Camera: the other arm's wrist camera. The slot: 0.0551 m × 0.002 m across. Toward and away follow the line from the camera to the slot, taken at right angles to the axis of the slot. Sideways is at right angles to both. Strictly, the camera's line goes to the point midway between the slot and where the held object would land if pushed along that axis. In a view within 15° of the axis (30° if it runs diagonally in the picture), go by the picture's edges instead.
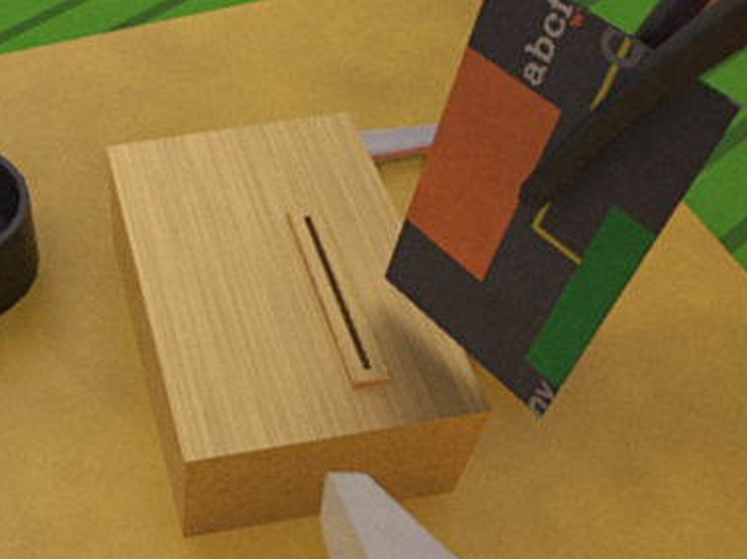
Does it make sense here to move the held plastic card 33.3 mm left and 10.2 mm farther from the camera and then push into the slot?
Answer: No. Tilt the held plastic card's top 4° left and 3° closer to the camera, pivoting on its leading end. Turn it 24° clockwise, as seen from its top. Then make that move, and slide it straight in.
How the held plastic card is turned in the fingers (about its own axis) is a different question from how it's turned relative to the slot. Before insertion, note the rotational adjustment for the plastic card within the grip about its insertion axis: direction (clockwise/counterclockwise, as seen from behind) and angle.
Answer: Counterclockwise, 31°
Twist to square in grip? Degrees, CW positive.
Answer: -31°
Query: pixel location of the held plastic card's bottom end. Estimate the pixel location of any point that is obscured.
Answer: (458, 343)
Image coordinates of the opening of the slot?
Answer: (335, 287)
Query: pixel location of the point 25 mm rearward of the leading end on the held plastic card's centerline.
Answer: (493, 271)
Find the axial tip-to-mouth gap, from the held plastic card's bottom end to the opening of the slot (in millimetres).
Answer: 1.5
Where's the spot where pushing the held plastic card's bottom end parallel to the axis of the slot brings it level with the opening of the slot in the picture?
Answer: (457, 347)
